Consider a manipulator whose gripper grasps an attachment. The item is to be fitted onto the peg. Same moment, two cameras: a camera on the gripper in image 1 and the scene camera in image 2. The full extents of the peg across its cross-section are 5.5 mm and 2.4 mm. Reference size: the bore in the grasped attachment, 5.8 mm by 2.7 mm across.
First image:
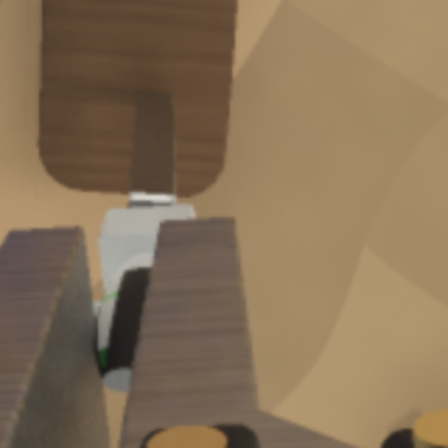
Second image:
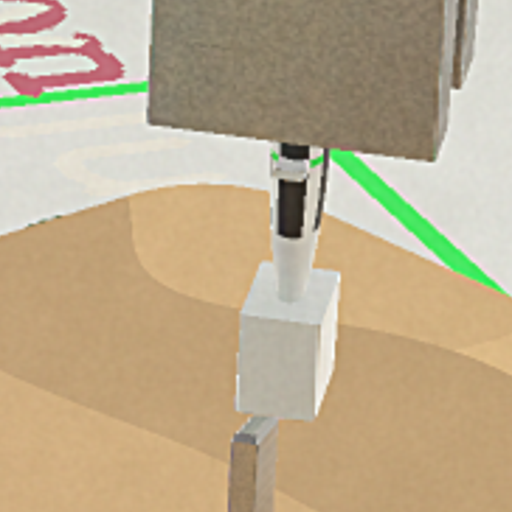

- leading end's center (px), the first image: (152, 233)
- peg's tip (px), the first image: (152, 206)
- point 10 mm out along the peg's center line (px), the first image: (151, 232)
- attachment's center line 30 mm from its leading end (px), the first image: (131, 342)
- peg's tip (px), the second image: (255, 423)
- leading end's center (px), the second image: (284, 391)
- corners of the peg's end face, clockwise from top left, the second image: (254, 409), (275, 413), (256, 437), (234, 433)
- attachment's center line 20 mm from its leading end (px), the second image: (299, 175)
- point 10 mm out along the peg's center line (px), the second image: (260, 313)
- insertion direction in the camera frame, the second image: [-0.04, 0.93, 0.37]
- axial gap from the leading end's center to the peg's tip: 0.003 m
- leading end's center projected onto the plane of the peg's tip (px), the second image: (282, 427)
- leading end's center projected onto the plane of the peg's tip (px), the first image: (152, 225)
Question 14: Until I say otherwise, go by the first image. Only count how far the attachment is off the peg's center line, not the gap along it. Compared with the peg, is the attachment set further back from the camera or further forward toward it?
Further back
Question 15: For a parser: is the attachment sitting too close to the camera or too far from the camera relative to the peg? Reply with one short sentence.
It is too far from the camera.
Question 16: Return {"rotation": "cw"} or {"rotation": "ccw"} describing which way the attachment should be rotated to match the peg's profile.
{"rotation": "cw"}
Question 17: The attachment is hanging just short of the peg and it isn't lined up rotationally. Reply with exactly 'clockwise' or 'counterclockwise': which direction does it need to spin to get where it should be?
clockwise
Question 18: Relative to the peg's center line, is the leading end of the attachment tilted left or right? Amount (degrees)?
right, 3°
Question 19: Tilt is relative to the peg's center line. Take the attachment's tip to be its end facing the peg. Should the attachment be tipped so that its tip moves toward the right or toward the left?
Its tip should move toward the left.
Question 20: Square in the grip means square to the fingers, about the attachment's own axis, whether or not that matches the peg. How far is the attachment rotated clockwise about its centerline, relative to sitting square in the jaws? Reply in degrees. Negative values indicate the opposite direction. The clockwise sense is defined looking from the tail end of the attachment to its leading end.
0
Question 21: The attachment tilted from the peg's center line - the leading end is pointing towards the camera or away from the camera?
towards
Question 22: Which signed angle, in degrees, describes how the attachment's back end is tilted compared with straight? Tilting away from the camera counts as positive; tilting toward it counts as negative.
+2°
